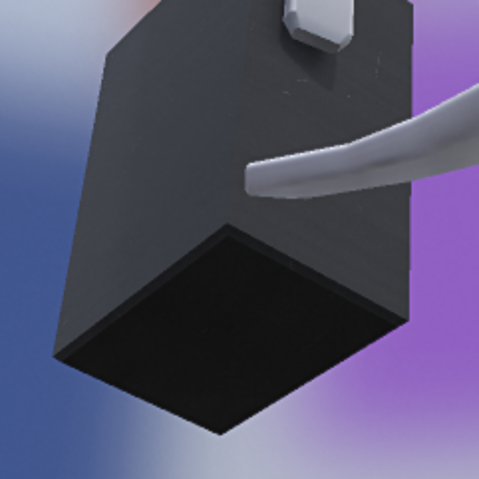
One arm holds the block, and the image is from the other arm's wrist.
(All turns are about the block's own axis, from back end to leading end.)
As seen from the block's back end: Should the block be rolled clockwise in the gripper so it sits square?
Yes
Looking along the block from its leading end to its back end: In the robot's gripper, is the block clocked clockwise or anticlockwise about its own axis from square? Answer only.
Clockwise
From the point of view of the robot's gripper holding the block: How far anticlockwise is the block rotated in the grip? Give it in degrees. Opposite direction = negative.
11.4
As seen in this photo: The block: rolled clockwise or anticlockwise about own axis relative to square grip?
Clockwise
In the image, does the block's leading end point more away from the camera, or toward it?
Toward
